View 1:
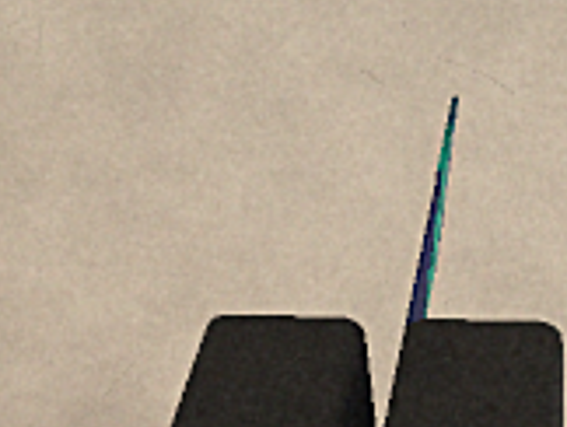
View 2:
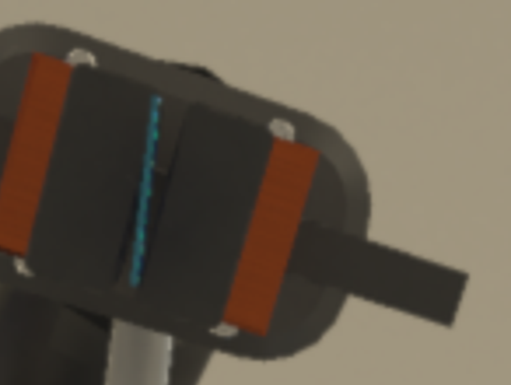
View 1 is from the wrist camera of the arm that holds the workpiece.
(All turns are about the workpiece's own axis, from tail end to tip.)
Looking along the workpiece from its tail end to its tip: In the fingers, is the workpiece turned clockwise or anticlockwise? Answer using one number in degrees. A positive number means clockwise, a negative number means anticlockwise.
8

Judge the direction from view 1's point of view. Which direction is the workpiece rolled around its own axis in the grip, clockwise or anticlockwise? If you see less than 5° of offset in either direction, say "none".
clockwise

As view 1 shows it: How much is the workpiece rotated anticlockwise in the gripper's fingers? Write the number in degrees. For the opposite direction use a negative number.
-8
